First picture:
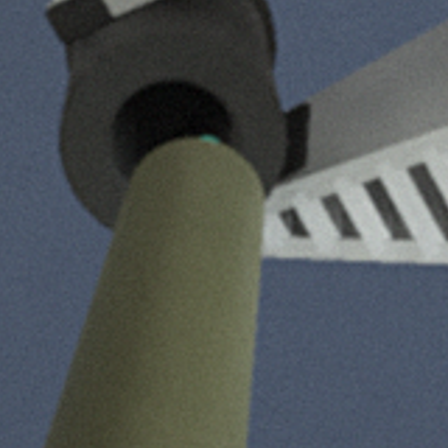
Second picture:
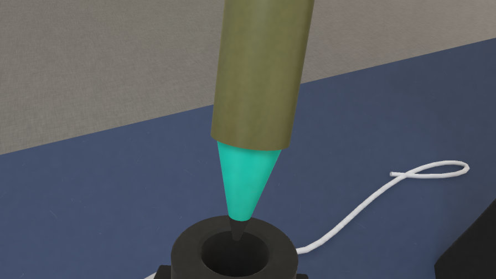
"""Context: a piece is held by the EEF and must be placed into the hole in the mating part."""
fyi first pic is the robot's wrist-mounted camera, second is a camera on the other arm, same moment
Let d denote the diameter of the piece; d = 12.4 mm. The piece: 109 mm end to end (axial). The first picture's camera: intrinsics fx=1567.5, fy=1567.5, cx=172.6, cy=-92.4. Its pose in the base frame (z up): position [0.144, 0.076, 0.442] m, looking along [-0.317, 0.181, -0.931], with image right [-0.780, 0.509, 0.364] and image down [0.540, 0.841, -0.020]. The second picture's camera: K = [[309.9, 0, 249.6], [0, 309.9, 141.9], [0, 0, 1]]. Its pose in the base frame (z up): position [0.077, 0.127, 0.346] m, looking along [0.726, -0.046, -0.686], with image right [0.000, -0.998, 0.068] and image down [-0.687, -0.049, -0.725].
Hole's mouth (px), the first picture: x=172, y=142
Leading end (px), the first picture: x=208, y=140
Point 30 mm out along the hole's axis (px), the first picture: x=174, y=261
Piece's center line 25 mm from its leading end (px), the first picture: x=189, y=236
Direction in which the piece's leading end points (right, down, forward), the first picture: [0.09, -0.18, 0.98]
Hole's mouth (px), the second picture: x=235, y=248
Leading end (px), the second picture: x=236, y=238
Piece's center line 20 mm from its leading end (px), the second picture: x=252, y=124
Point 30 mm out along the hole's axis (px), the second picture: x=247, y=90
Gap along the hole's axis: 5.3 mm
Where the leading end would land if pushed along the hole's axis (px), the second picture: x=234, y=263
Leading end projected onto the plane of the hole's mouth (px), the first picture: x=207, y=123
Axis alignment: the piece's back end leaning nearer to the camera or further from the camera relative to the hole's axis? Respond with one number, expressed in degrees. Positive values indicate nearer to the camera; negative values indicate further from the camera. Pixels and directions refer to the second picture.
-4
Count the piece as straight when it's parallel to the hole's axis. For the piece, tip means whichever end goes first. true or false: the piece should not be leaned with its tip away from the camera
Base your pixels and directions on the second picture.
false
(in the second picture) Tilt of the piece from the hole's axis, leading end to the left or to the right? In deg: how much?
3° left
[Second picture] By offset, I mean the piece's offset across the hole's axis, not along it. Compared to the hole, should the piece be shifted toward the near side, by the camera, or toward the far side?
Toward the far side, 4.1 mm.
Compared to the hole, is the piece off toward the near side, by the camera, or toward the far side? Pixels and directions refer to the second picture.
Toward the near side, 4.1 mm.
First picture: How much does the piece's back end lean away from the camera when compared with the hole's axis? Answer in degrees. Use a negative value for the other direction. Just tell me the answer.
-1
